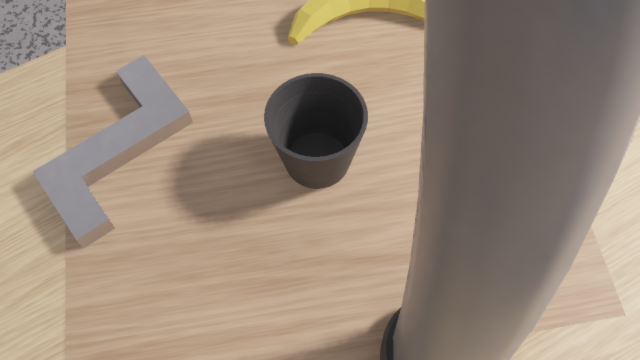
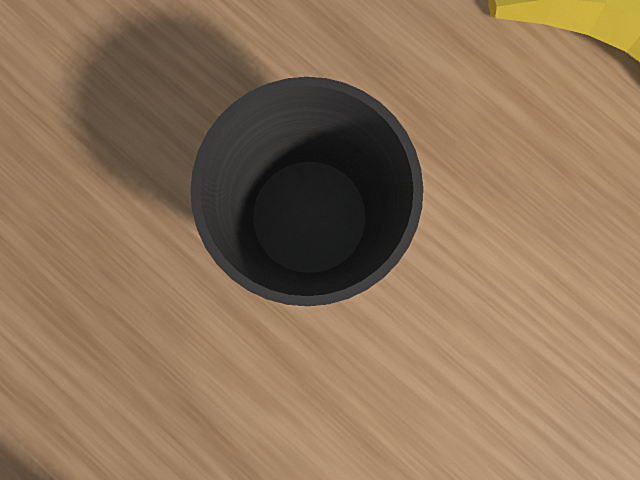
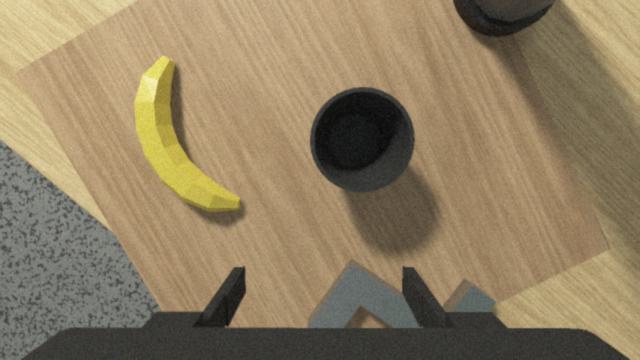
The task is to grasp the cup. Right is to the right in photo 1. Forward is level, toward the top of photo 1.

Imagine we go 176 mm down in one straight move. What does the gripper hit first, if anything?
Nothing
